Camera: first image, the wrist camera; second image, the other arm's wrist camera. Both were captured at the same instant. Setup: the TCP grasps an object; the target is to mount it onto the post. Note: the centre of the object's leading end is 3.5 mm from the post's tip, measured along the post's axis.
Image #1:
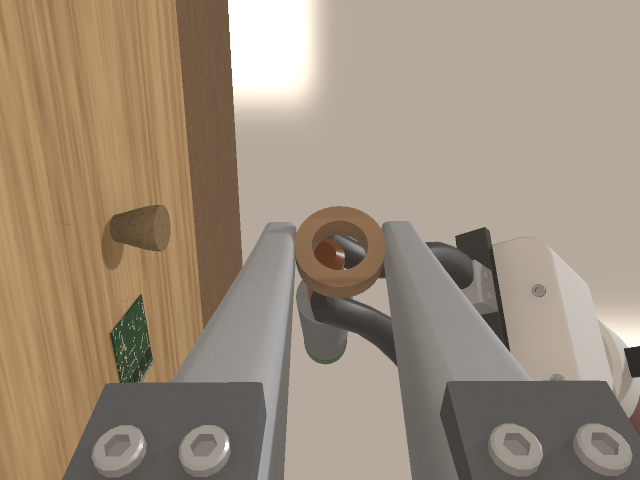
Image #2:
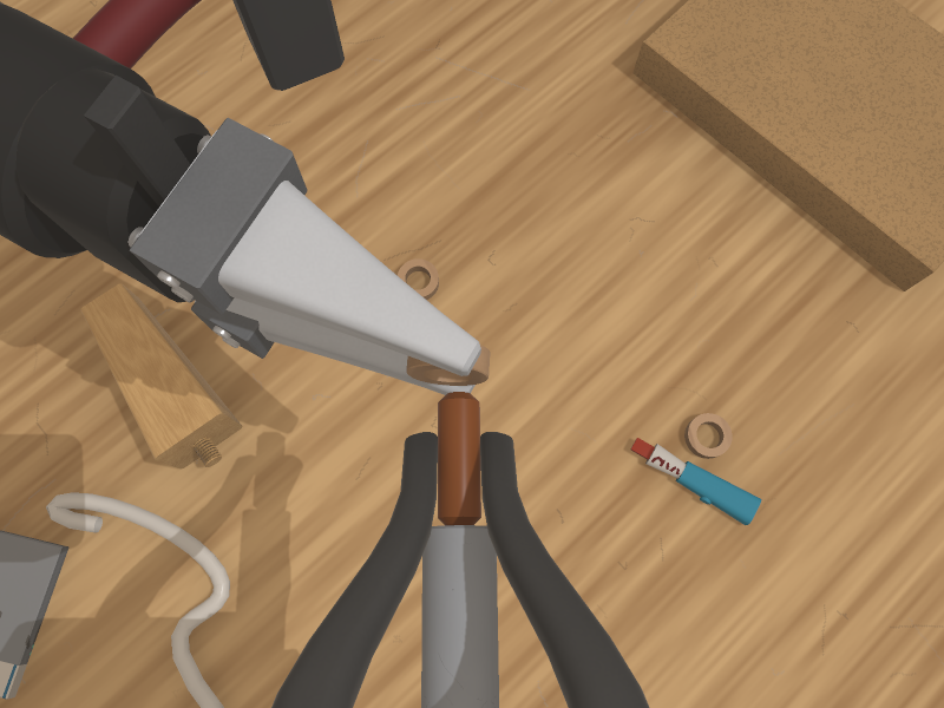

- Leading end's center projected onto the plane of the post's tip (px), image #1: (339, 264)
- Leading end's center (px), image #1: (339, 258)
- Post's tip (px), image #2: (458, 394)
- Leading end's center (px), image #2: (447, 376)
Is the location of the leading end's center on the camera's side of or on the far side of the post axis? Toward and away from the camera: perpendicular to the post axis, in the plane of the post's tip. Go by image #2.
Camera's side
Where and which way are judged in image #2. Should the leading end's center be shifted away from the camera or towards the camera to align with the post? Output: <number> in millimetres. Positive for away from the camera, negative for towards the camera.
3.4
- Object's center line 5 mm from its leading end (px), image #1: (339, 247)
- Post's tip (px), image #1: (323, 253)
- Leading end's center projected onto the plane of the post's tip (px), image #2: (447, 391)
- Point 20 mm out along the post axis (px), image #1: (322, 211)
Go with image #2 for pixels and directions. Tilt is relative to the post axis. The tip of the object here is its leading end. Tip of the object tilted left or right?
Left
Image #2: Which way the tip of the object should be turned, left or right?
It should be turned to the right.
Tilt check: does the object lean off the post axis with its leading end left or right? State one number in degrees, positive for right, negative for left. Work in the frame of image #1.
0
